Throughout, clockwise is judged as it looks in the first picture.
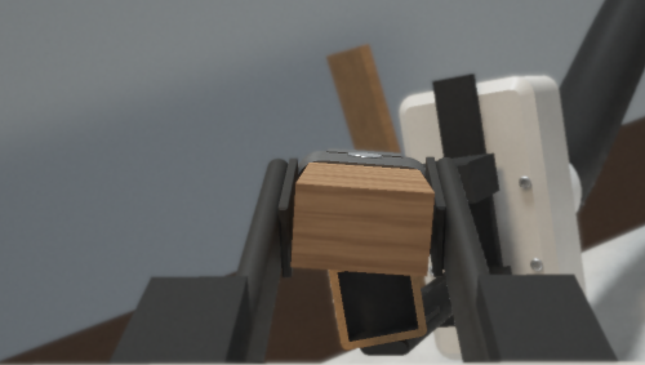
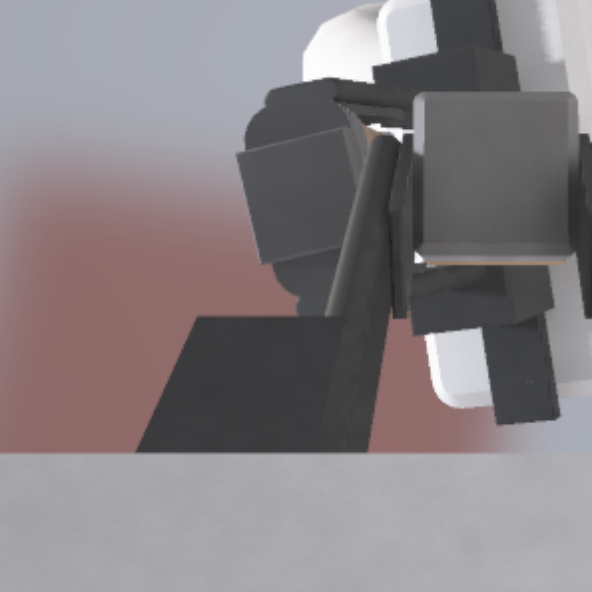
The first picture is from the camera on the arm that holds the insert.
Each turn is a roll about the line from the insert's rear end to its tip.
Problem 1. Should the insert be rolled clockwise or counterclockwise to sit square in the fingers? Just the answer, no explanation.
Counterclockwise
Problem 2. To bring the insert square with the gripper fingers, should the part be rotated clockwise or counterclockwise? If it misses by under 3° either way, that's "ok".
Counterclockwise
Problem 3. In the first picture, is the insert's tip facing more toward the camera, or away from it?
Away
